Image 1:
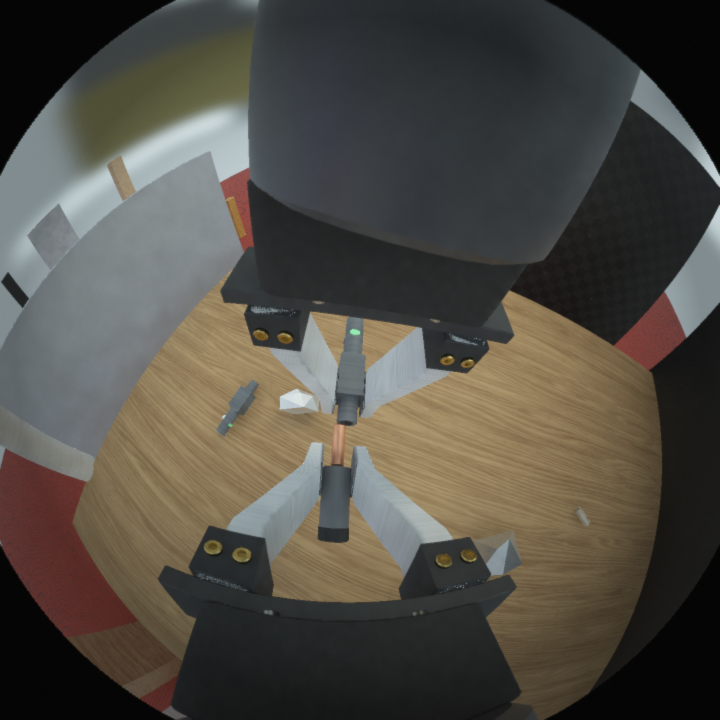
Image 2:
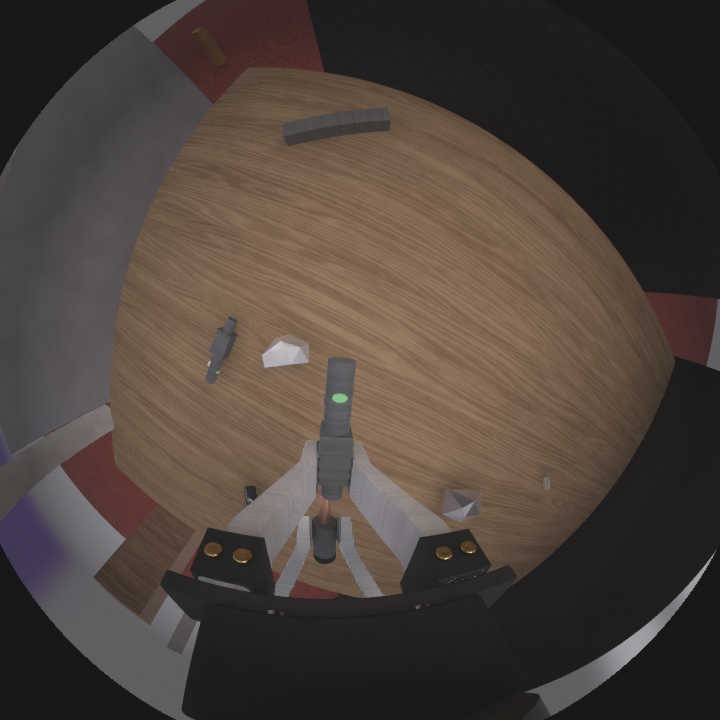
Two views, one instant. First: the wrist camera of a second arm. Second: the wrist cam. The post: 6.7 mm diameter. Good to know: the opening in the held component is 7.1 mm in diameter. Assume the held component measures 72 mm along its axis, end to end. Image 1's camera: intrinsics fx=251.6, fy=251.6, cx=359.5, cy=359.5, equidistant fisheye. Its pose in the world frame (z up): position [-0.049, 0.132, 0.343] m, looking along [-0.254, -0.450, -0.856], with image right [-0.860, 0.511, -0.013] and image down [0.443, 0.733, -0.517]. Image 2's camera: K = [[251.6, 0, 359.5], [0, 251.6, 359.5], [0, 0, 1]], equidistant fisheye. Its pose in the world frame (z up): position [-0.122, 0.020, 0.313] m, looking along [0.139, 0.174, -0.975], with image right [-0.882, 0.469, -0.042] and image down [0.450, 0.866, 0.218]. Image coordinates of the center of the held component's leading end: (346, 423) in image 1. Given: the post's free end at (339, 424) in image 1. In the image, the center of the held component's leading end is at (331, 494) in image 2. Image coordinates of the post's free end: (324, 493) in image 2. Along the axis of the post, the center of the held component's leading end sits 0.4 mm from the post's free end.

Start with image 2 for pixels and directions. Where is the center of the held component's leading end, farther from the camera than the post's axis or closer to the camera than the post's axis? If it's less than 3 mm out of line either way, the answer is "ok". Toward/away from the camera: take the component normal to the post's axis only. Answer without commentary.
ok
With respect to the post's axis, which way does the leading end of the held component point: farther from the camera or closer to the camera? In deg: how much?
0°
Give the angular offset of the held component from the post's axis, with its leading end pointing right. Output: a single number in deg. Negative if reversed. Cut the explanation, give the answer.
-1
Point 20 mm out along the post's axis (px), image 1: (342, 390)
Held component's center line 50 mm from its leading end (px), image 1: (353, 346)
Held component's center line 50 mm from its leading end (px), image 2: (337, 408)
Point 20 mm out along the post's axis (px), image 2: (325, 463)
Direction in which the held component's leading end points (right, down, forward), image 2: [-0.10, 0.98, 0.19]
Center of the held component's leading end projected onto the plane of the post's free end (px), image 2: (331, 495)
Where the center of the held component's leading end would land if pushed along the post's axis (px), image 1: (346, 424)
